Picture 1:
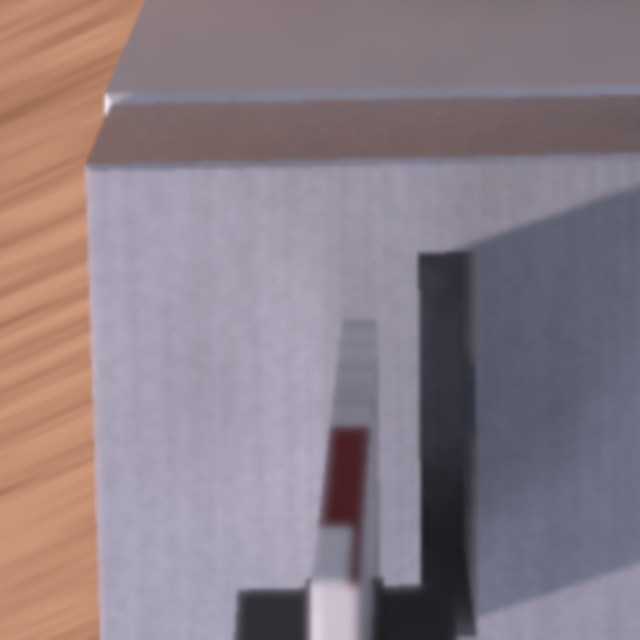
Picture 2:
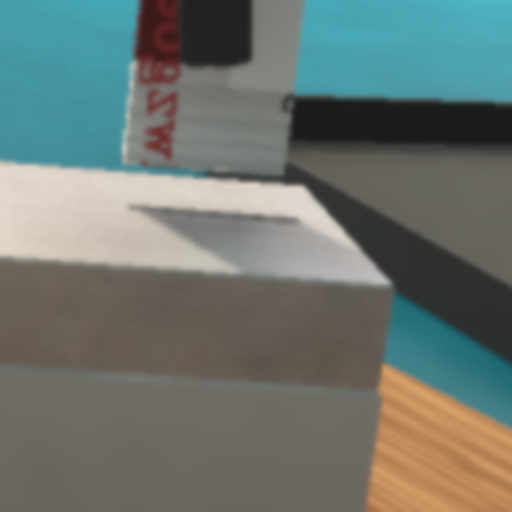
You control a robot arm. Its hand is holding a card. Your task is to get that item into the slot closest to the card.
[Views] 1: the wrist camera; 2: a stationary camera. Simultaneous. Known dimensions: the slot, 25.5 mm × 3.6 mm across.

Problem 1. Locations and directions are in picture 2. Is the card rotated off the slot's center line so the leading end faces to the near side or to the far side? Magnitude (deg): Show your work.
If it were straight, the card would be seen about 77° from end-on
It's seen about 80° from end-on
Its tail end leans 80 - 77 = 3° to the far side, so its leading end points to the near side
Answer: near side, 3 deg

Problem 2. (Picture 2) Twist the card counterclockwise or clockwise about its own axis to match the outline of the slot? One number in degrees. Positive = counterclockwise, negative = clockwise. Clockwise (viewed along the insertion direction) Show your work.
Across its leading end, its midline runs from [123, 163] to [282, 175]
Matched to the slot, that would run from [123, 163] to [282, 175]
So it's rolled about 0°
Answer: 0

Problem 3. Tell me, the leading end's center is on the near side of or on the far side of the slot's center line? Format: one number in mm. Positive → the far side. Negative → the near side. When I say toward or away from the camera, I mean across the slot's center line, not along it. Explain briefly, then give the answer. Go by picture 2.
Picture 2: leading end at [202, 169], slot at [214, 213]
Picture 1: leading end at [362, 509], slot at [447, 447]
Let g be the gap along the axis, d the offset away from picture 2's camera, and s the offset to the right in picture 2
s ≈ -2.5 mm
In picture 2 it looks 6.4 mm out along the axis: 0.97 g + 0.24 d = 6.4
In picture 1 it looks -5.6 mm across the axis (right is positive): -0.94 d + 0.33 s = -5.6
Solving: g = 5.3 mm, d = 5.1 mm
Answer: 5.1

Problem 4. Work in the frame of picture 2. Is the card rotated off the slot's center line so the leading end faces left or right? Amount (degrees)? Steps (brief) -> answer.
Leading end at [202, 169]
10 mm back along its center line: [210, 102]
If it were straight, that would be at [211, 103]
The difference has a component of 1.0 px left
At about 6.83 px/mm, that's 1.0 / 6.83 = 0.1 mm
Its tail end leans asin(0.1 / 10) = 1° that way, so its leading end points right
Answer: right, 1 deg
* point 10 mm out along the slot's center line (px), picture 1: [457, 520]
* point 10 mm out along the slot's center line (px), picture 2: [223, 147]
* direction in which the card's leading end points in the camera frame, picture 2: [-0.09, 0.98, 0.19]
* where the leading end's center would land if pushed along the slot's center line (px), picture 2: [198, 203]
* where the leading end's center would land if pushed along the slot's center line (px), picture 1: [361, 470]
